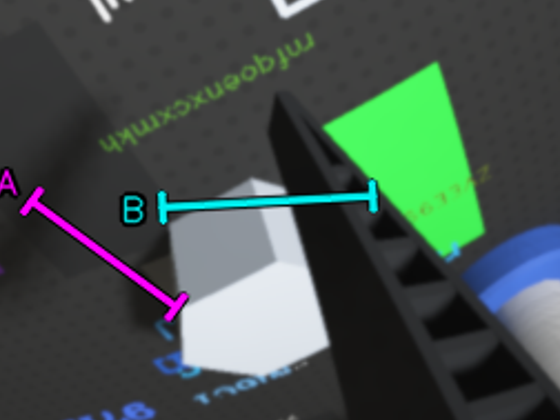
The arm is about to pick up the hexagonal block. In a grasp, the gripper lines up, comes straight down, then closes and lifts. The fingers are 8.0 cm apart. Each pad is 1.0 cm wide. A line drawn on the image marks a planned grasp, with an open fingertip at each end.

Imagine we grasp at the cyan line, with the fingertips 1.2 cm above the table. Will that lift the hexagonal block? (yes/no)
no
